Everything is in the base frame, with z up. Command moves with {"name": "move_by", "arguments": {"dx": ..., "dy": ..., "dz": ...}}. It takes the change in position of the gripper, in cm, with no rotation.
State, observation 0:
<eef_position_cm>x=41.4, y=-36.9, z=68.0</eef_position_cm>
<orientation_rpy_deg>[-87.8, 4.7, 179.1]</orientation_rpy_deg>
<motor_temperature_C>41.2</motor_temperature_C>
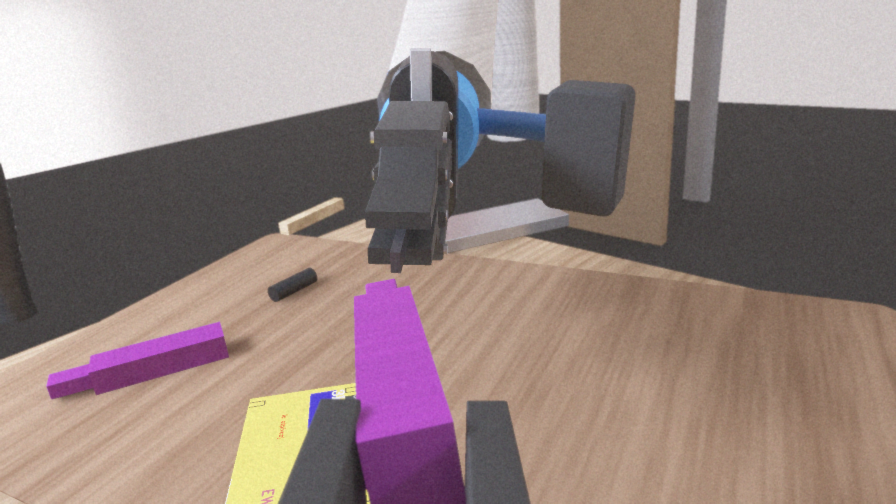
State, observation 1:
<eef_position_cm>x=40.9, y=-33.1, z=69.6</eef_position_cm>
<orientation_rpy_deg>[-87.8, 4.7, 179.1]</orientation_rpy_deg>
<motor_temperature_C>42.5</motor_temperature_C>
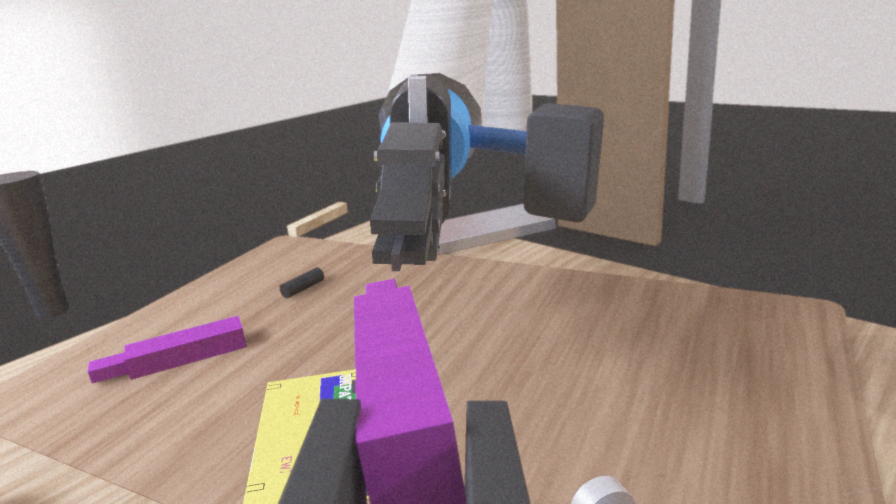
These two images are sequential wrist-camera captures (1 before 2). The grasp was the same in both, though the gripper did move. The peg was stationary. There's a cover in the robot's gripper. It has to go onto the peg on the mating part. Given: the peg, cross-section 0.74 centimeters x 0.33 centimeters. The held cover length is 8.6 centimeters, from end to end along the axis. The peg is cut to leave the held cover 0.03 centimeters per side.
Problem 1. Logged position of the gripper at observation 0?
x=41.4, y=-36.9, z=68.0
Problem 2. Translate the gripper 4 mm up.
{"name": "move_by", "arguments": {"dx": 0.0, "dy": 0.0, "dz": 0.4}}
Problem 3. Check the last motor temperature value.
42.5 C
